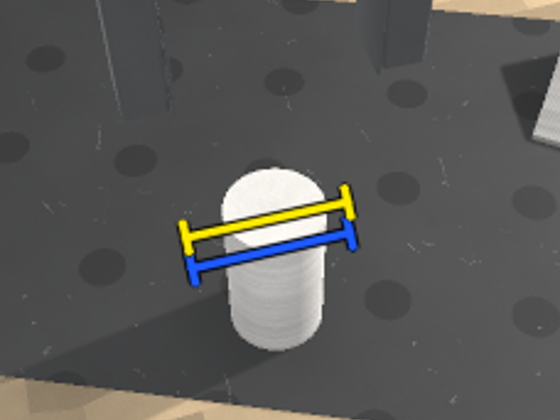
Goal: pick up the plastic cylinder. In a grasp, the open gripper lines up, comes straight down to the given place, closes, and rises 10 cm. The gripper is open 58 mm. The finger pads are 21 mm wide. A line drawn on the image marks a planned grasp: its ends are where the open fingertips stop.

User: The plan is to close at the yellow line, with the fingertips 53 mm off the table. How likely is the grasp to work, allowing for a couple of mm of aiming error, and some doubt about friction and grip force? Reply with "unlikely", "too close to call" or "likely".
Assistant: likely
